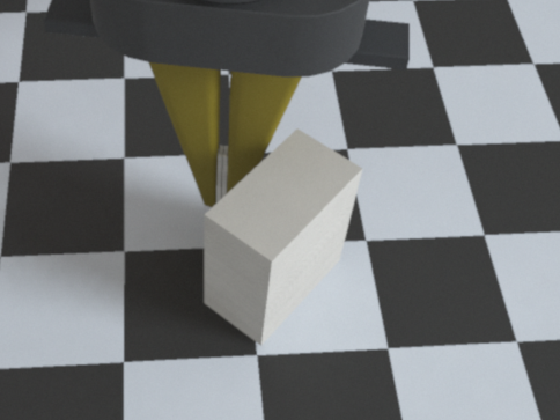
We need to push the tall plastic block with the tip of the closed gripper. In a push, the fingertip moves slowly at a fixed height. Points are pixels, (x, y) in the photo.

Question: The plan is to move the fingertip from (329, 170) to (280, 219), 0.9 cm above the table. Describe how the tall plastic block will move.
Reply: It slides, and turns counterclockwise by about 10° (seen from above).
